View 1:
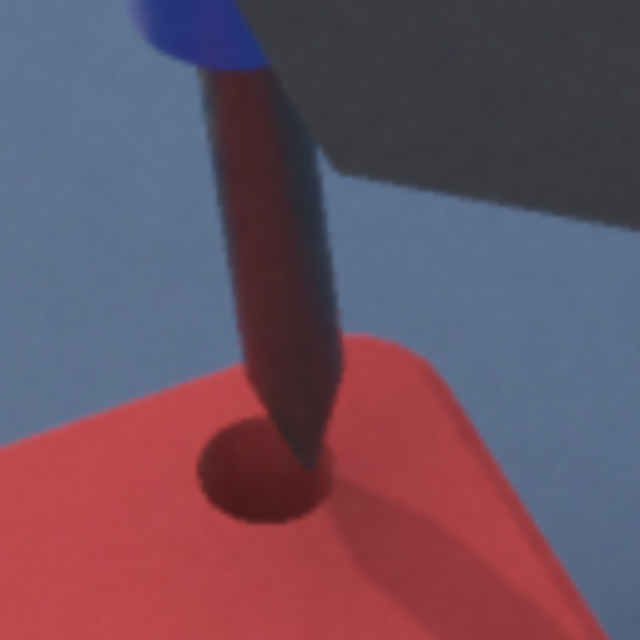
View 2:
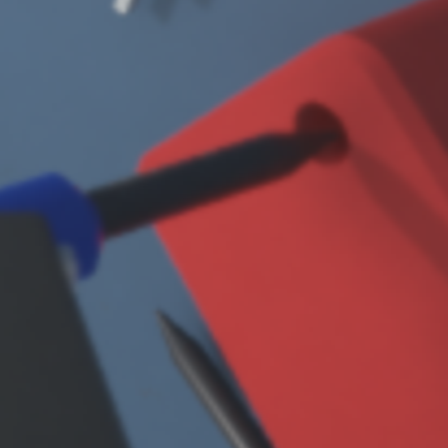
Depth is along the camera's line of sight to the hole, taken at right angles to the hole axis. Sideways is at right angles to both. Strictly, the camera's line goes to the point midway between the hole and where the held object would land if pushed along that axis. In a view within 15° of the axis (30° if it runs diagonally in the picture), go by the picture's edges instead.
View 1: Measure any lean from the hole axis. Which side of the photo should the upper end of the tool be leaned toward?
The right.
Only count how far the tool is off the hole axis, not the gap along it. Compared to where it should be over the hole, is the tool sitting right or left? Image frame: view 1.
right
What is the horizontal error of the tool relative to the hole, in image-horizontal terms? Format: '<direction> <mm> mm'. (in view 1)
right 2.6 mm
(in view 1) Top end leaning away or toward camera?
away
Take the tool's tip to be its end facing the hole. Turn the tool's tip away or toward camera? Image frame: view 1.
away
